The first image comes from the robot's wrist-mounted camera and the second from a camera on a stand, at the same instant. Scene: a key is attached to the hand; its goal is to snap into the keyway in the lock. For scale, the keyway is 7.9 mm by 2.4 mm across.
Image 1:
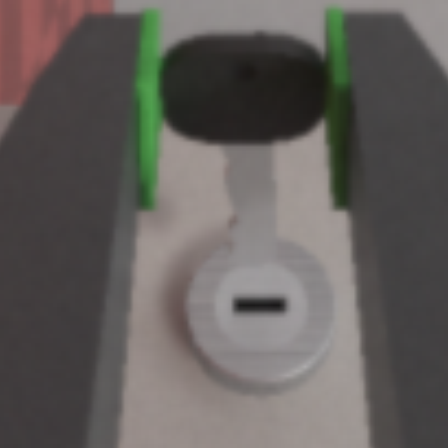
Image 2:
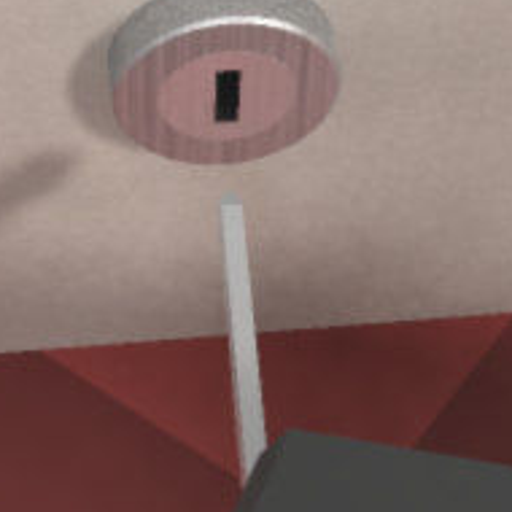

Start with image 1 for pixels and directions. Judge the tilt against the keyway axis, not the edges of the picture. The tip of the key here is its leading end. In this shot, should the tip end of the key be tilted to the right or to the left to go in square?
It should be tilted to the left.
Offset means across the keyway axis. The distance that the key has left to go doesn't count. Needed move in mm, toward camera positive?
1.2 mm
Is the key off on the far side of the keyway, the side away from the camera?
Yes
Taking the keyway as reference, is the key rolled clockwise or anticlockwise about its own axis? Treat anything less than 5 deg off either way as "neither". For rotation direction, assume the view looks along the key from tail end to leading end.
neither
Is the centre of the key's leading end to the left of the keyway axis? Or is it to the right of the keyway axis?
left
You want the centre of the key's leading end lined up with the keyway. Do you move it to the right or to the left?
right
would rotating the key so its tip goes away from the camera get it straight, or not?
yes
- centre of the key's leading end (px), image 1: [251, 261]
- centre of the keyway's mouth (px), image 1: [260, 305]
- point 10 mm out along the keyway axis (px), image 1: [261, 274]
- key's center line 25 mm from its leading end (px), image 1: [246, 168]
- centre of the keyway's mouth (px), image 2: [227, 96]
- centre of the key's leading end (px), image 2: [227, 201]
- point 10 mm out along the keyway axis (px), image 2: [239, 179]
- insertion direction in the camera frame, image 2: [-0.11, -0.74, 0.66]
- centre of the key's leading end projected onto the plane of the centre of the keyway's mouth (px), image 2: [214, 106]
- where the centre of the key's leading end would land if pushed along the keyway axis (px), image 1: [251, 297]
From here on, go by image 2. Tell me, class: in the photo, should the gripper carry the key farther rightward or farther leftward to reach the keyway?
It should carry it farther rightward.
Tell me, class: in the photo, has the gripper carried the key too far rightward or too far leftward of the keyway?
It has carried it too far leftward.
